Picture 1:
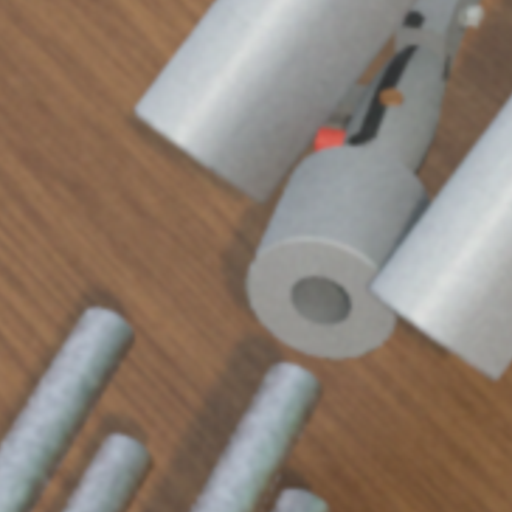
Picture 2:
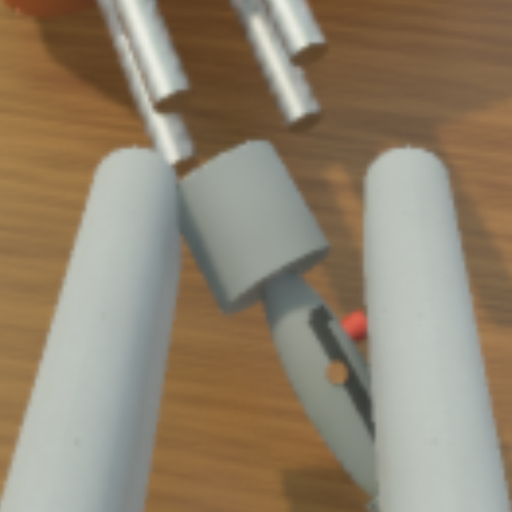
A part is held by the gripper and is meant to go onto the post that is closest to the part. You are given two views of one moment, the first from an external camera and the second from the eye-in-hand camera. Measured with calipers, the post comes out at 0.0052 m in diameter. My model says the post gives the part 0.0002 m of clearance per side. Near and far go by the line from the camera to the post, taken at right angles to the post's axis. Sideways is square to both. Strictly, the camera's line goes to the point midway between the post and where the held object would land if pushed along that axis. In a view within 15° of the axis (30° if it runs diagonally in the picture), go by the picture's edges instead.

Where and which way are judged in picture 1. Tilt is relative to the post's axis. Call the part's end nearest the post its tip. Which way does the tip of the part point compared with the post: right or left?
Right
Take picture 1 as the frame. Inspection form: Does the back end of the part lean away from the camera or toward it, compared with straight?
The back end leans 11° away from the camera.
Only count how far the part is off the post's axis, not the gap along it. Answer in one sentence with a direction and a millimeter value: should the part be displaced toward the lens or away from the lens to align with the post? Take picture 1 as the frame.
It should be displaced 1.5 mm toward the lens.
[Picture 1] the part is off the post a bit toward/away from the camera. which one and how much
away, 1.5 mm
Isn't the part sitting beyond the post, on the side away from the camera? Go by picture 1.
Yes
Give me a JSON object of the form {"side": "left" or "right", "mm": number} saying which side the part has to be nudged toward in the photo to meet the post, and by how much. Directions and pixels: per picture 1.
{"side": "right", "mm": 1.5}
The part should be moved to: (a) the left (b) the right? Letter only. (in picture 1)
b
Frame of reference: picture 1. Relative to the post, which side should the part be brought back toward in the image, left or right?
Right
